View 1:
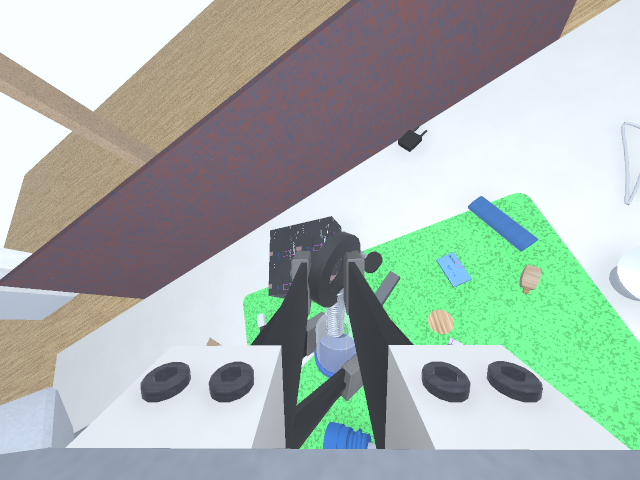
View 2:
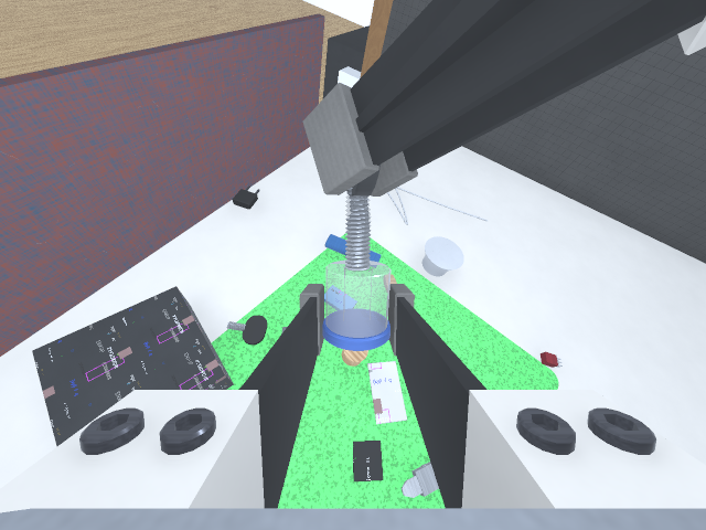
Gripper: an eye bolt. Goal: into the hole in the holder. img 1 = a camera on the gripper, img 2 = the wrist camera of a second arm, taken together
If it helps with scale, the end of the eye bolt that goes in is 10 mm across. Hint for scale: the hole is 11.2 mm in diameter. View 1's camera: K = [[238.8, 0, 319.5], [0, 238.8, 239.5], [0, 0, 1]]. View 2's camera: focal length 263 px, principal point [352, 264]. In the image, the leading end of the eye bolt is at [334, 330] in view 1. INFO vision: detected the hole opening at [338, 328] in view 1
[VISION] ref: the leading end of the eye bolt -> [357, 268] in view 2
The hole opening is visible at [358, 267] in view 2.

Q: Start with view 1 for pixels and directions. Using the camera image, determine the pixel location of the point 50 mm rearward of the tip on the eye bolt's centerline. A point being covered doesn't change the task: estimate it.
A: [336, 259]

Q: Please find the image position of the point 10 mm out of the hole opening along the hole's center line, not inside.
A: [338, 317]

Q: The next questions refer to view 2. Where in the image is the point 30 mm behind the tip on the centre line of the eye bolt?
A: [358, 188]

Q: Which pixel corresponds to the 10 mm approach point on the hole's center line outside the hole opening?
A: [359, 242]

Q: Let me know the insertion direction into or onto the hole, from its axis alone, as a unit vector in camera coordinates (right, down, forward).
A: [-0.03, 0.97, 0.25]

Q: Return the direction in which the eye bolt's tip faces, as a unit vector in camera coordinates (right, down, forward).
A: [-0.01, 0.97, 0.24]

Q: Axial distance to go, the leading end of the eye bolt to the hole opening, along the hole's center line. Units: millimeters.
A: 0 mm

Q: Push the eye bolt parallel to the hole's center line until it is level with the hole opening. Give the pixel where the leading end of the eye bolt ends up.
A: [357, 268]

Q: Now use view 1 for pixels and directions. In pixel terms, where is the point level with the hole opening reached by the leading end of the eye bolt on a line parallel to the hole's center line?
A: [334, 330]

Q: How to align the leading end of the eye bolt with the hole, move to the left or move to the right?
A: right

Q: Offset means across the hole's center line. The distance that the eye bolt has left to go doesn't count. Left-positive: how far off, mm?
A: 2 mm

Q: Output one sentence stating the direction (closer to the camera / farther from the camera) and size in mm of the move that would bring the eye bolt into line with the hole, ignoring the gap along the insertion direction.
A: Move it 1 mm farther from the camera.

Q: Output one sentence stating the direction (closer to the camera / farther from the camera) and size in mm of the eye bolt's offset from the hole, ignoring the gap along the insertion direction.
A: The eye bolt is 1 mm closer to the camera.

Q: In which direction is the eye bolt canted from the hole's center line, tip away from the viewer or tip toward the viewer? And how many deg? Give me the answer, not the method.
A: toward, 0.9°

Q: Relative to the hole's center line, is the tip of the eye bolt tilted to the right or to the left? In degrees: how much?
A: right, 0.1°
